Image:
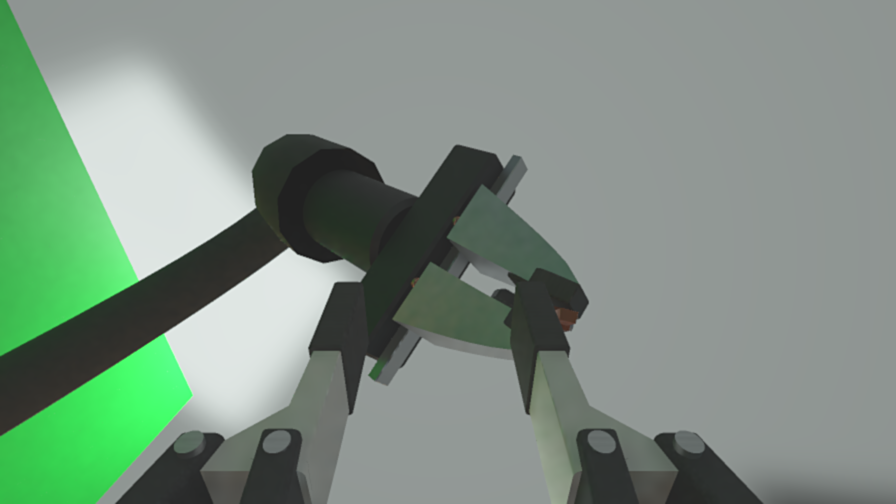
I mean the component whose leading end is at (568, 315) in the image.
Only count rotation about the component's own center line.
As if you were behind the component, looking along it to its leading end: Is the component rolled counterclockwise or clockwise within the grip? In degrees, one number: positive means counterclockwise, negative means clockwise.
-17.9
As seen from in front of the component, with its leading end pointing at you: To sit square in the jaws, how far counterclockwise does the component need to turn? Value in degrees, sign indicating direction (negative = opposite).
-17.9
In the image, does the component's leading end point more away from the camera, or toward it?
Toward
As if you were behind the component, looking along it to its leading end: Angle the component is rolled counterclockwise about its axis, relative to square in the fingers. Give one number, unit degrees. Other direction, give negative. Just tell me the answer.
-17.9
